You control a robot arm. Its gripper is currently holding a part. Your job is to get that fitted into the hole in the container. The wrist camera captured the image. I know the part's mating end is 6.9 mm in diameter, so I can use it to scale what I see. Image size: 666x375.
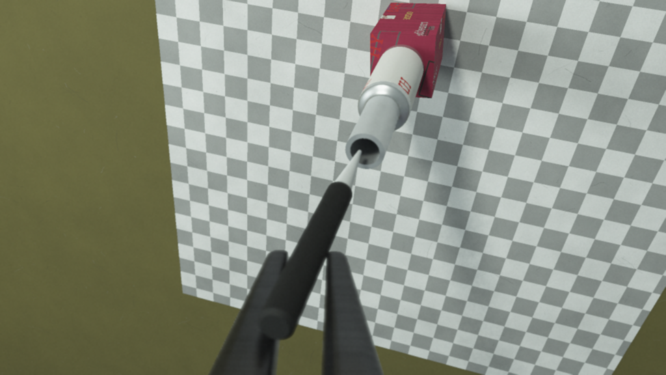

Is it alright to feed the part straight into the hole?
Not yet. Tilt the part's back end 7° to the far side, pivoting on its leading end. Shift the part 1.8 mm right. Then slide it straight in.
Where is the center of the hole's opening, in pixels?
(364, 151)
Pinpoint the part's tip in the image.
(359, 151)
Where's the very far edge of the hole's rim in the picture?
(359, 163)
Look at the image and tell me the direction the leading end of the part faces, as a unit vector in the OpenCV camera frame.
[0.22, -0.42, 0.88]
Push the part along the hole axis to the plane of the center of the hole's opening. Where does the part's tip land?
(359, 151)
